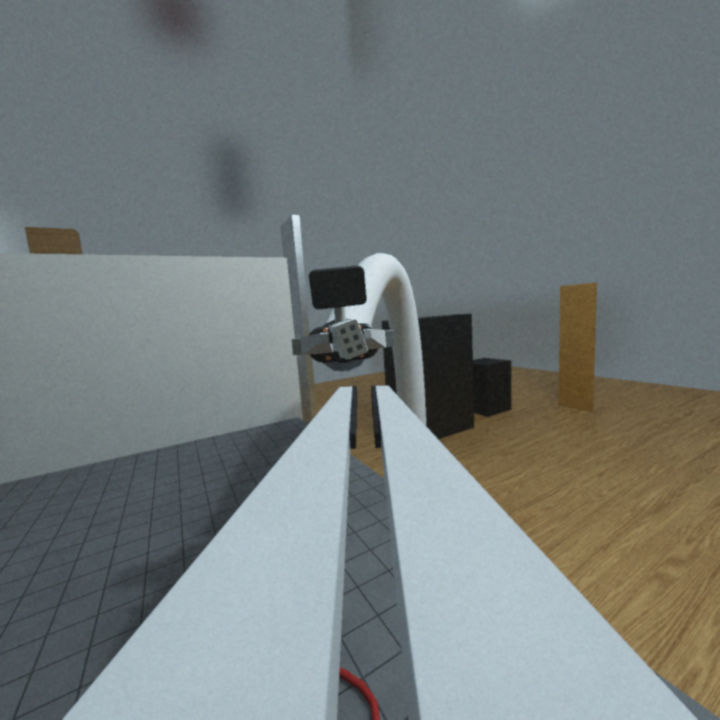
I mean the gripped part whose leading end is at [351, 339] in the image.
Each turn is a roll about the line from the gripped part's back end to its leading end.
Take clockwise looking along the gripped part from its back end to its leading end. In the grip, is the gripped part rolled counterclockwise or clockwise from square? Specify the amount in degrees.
15° clockwise
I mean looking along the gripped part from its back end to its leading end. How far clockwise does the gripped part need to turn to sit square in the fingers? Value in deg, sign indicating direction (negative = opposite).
-15
